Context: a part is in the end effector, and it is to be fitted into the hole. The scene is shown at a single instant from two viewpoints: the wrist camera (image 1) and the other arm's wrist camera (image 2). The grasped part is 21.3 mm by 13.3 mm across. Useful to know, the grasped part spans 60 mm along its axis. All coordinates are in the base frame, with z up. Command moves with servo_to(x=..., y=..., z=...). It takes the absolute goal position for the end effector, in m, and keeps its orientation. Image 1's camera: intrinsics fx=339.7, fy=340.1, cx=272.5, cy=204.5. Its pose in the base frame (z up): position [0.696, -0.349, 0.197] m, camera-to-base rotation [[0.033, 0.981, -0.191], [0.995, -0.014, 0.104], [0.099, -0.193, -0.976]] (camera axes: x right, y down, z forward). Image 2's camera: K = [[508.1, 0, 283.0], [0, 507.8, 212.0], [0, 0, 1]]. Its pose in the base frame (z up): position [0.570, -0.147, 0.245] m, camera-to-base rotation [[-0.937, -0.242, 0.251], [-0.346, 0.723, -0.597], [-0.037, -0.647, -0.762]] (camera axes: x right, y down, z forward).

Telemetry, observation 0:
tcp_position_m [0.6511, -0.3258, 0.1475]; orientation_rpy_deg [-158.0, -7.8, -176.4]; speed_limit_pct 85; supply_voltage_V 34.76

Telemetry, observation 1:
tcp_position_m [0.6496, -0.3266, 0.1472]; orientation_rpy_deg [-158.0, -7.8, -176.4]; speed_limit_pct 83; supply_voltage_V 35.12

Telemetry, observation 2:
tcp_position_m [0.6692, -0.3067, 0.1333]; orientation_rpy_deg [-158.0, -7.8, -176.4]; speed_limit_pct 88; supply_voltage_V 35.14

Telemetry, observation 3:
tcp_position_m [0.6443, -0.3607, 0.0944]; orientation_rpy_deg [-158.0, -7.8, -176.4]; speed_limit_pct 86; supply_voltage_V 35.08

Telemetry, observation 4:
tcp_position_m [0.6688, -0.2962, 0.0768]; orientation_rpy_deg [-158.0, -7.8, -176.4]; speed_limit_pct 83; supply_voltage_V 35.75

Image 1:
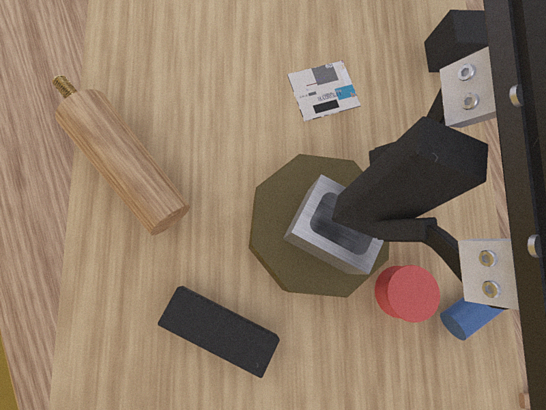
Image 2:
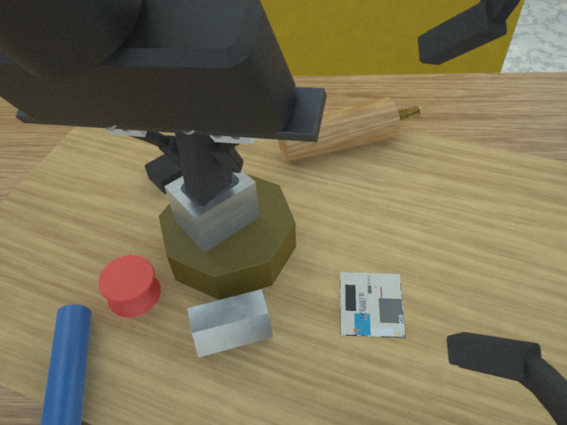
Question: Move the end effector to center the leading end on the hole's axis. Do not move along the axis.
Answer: servo_to(x=0.6711, y=-0.3008, z=0.0768)
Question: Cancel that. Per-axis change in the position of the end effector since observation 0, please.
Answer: [0.0177, 0.0296, -0.0707]
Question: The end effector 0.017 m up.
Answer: servo_to(x=0.6688, y=-0.2962, z=0.0938)
